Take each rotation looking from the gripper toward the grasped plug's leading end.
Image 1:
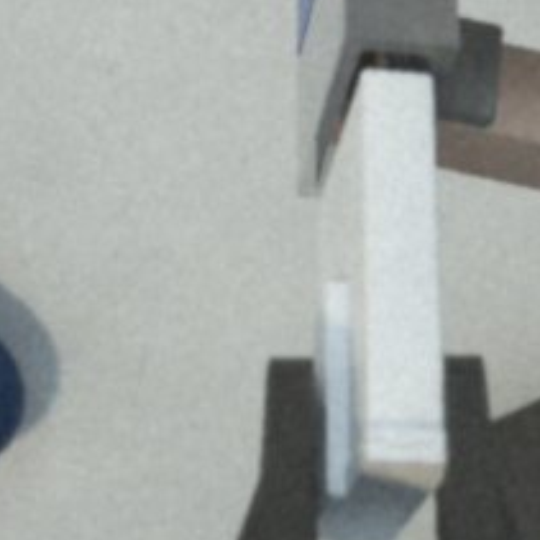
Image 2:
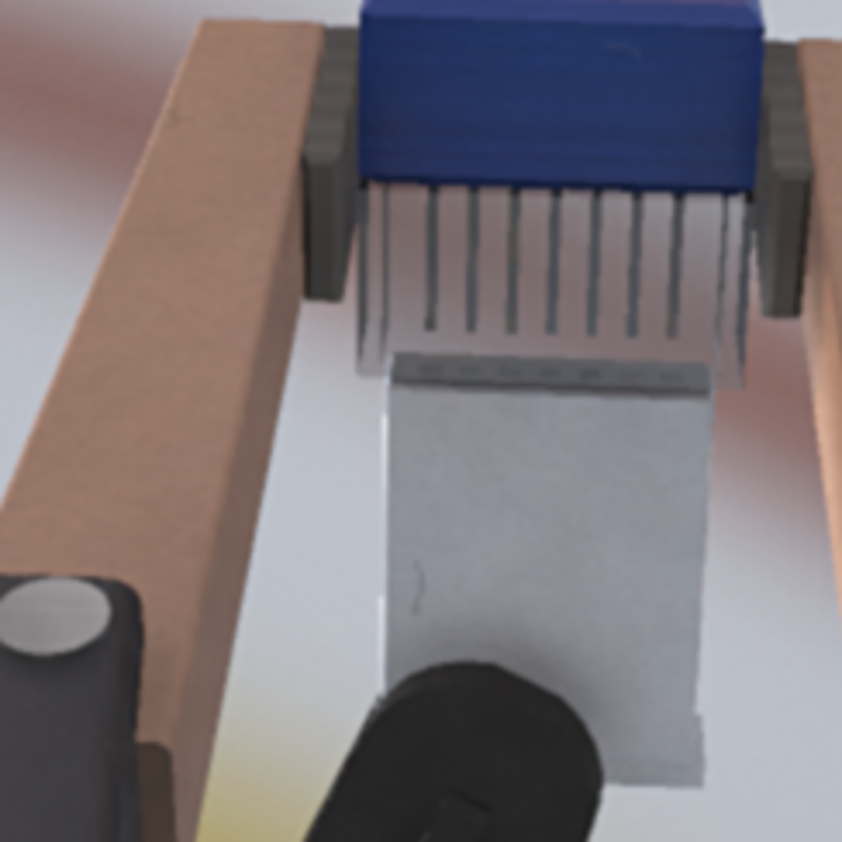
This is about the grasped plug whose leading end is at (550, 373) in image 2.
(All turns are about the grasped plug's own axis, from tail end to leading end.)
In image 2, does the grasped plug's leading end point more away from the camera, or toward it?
Toward

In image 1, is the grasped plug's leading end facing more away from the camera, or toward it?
Away

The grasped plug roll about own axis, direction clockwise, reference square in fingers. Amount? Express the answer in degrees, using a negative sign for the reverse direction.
11
